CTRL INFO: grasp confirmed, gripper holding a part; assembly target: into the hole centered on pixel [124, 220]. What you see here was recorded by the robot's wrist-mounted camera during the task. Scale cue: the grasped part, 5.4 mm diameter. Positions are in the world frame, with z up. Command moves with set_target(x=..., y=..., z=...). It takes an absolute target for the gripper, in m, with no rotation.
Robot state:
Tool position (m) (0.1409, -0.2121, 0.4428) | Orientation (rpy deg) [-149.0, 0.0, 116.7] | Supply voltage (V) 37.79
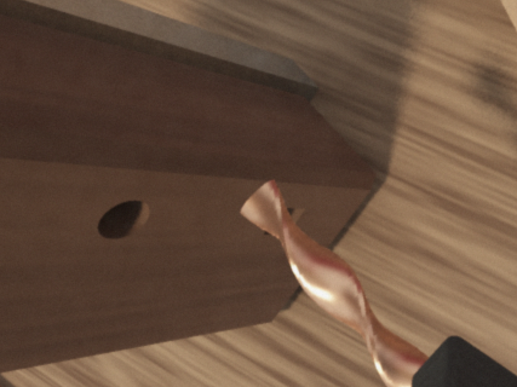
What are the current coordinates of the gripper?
(0.1409, -0.2121, 0.4428)
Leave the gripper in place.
set_target(x=0.1409, y=-0.2121, z=0.4428)
